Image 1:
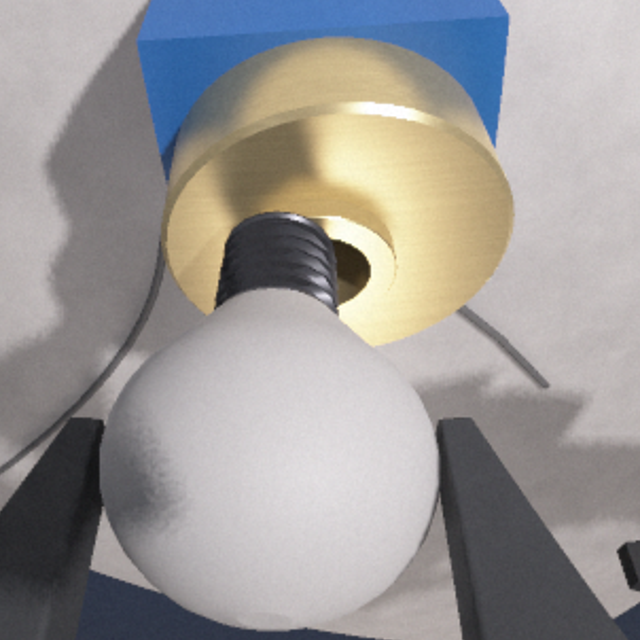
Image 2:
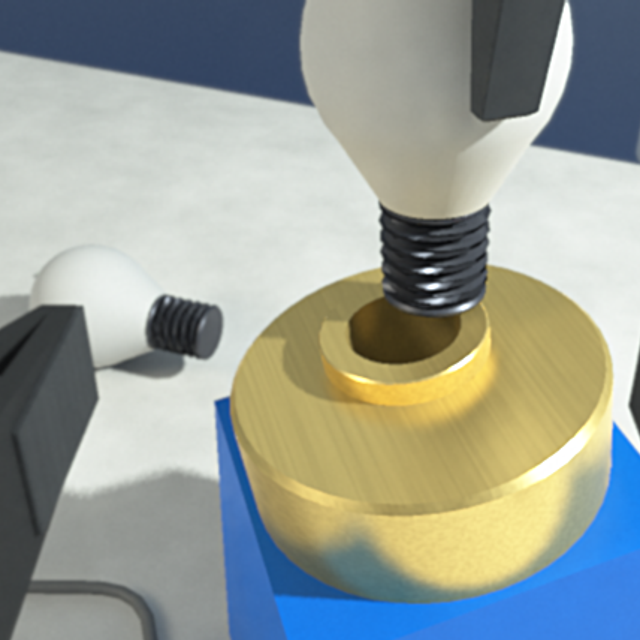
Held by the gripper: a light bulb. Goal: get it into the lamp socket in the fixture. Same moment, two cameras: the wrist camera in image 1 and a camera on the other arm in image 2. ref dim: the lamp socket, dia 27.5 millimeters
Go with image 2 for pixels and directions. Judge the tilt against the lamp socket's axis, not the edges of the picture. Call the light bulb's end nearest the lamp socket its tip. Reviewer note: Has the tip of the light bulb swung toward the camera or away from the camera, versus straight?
The tip has swung 4° toward the camera.
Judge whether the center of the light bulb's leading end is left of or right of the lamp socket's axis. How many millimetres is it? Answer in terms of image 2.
8.5 mm right
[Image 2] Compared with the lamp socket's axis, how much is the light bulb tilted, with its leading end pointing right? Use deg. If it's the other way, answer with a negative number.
-6
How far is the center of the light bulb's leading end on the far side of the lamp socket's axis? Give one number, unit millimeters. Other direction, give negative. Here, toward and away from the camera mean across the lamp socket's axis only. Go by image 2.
10.3
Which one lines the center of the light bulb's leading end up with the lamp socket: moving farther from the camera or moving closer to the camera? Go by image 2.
closer
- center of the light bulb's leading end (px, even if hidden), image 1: [279, 252]
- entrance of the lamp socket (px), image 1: [314, 276]
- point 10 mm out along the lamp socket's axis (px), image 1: [316, 307]
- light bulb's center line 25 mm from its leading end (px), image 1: [275, 330]
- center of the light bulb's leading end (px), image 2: [434, 291]
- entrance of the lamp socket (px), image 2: [402, 326]
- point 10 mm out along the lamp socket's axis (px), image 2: [397, 292]
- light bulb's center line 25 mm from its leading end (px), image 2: [434, 196]
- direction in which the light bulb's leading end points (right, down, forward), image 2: [0.03, 0.82, 0.58]
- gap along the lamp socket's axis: 1.6 mm
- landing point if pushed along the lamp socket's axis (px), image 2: [434, 296]
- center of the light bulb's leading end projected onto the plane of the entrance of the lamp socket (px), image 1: [279, 247]
